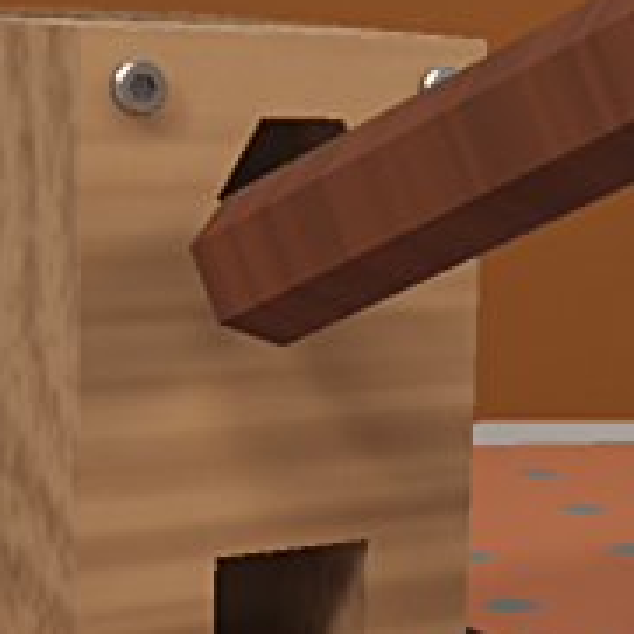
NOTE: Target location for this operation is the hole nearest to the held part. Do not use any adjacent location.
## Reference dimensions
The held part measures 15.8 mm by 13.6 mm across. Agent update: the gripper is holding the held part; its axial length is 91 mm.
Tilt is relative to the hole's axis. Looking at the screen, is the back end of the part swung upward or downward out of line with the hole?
upward
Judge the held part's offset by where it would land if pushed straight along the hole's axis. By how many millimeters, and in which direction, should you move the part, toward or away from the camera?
6 mm away from the camera
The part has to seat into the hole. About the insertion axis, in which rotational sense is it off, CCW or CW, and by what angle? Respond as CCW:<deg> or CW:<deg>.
CW:20
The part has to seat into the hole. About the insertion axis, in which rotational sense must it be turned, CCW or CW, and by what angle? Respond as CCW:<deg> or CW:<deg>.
CCW:20
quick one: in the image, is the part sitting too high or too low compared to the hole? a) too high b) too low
b
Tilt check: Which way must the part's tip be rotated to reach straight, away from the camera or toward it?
The tip must be rotated 11° away from the camera.
